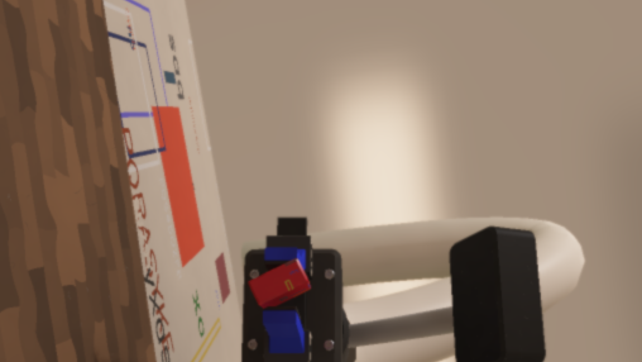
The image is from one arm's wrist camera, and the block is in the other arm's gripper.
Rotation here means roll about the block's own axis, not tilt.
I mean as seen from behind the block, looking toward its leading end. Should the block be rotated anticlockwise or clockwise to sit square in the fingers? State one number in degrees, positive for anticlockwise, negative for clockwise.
27

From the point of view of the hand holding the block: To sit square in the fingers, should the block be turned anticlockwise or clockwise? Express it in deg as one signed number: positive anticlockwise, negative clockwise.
27

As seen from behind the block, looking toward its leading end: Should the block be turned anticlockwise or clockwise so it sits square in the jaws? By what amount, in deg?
Anticlockwise, 27 deg

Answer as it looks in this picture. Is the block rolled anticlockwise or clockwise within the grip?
Anticlockwise
